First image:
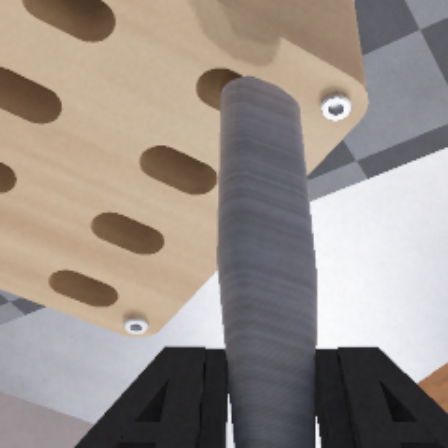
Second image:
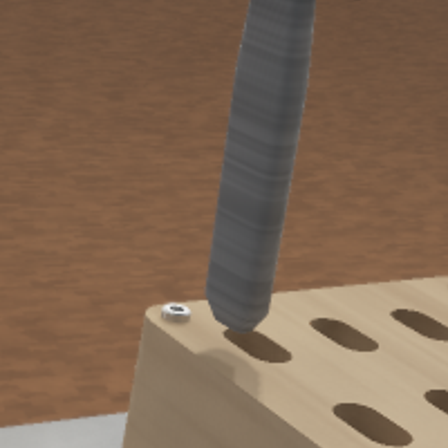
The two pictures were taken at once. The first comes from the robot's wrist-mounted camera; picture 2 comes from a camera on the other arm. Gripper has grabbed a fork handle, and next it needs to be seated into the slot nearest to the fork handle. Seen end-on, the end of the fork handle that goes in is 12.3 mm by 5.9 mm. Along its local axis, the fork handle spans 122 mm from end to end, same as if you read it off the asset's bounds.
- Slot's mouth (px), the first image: [238, 97]
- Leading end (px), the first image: [260, 90]
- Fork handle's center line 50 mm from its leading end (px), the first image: [269, 320]
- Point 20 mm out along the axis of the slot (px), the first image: [237, 183]
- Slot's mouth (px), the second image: [257, 344]
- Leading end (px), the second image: [233, 323]
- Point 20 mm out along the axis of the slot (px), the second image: [282, 231]
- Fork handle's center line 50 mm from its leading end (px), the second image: [280, 18]
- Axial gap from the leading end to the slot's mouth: 4.5 mm
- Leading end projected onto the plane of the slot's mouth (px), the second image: [227, 347]
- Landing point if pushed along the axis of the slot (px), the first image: [259, 72]
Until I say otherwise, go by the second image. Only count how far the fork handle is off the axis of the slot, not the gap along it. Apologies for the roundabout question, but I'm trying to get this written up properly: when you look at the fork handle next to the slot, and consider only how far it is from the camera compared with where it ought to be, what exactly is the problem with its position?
It's too close to the camera
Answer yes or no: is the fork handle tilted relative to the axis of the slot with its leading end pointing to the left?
No
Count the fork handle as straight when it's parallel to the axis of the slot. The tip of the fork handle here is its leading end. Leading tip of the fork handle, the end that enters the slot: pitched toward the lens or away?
Away
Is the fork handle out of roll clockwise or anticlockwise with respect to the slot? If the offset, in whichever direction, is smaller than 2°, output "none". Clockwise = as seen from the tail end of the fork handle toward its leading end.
Anticlockwise
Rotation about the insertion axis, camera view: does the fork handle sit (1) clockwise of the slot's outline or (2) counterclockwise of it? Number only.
2
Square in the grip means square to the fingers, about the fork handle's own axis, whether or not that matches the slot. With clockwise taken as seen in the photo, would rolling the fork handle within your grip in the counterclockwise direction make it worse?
No
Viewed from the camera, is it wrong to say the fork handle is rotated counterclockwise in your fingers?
Yes
